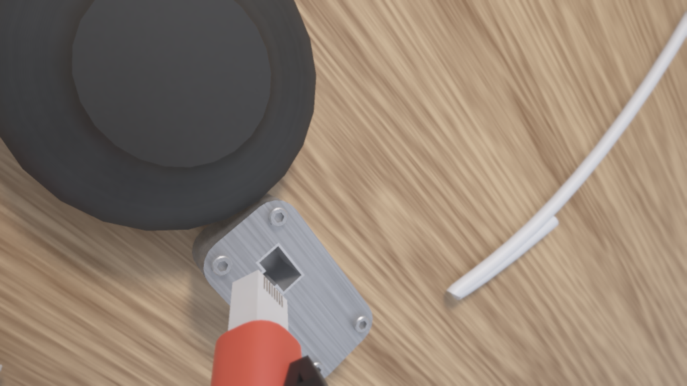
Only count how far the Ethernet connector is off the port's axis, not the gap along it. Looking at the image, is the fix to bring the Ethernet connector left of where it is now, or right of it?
The fix is to bring it right.
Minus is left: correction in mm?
14.2 mm
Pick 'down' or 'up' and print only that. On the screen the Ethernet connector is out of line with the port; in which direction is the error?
up
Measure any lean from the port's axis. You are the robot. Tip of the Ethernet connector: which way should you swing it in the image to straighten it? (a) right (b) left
b
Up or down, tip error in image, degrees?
Up 25°
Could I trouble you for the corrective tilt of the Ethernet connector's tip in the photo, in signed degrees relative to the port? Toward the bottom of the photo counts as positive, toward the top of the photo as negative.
+25°
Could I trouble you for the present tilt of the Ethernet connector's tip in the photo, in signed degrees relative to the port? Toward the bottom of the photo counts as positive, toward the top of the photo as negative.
-25°
